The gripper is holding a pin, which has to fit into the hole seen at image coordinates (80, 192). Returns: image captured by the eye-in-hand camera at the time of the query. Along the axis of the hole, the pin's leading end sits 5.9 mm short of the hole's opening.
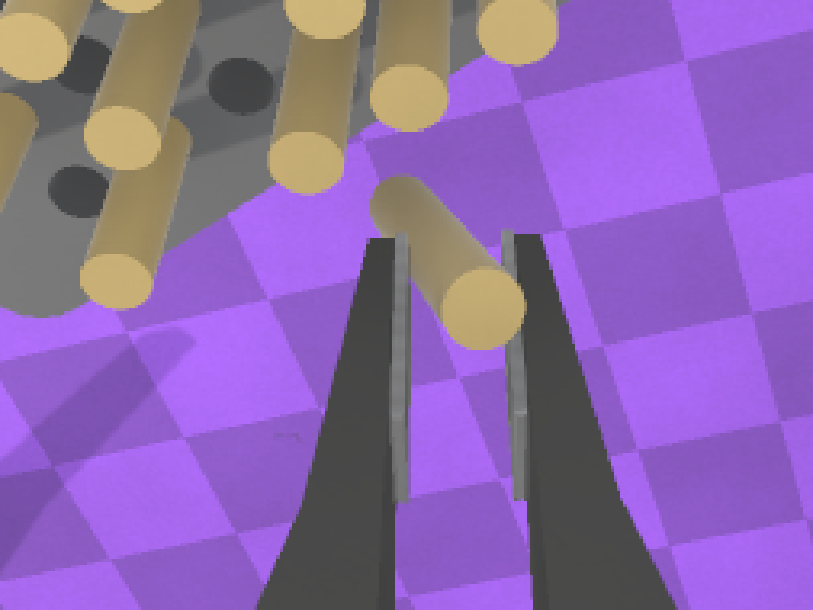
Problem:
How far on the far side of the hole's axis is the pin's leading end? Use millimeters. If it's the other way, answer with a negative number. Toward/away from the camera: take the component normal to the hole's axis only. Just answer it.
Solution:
-10.8

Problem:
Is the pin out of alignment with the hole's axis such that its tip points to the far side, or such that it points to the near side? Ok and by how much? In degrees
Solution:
26° to the far side

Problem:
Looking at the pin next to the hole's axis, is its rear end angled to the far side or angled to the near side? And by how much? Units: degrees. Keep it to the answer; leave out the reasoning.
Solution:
26° to the near side

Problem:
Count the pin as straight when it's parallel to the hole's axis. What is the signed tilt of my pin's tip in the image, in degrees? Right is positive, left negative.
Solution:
-6°

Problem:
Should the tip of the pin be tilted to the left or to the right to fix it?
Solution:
The tip should be tilted to the right.
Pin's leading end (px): (401, 206)
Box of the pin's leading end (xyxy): [369, 174, 433, 238]
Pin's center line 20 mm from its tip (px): (439, 254)
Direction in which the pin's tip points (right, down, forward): [-0.19, -0.16, 0.97]
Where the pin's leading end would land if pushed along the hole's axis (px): (403, 172)
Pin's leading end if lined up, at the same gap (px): (68, 226)
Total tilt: 27°
